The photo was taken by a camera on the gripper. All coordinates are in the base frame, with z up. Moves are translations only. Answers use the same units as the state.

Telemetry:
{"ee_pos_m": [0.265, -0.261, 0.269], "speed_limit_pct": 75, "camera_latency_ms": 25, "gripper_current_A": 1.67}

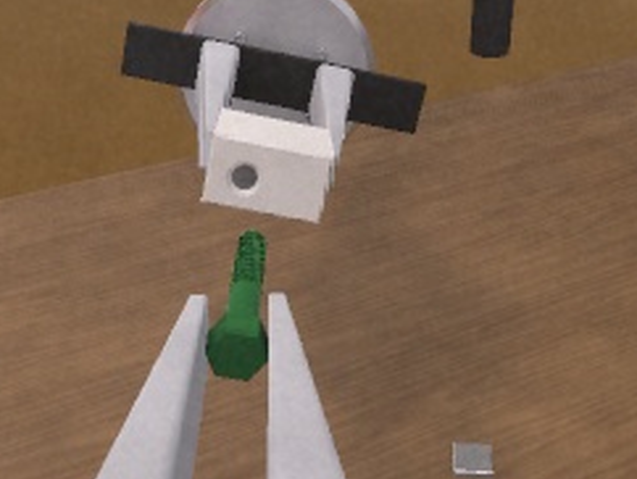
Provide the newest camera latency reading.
25 ms
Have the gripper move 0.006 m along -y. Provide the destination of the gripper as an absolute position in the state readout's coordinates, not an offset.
[0.265, -0.267, 0.269]
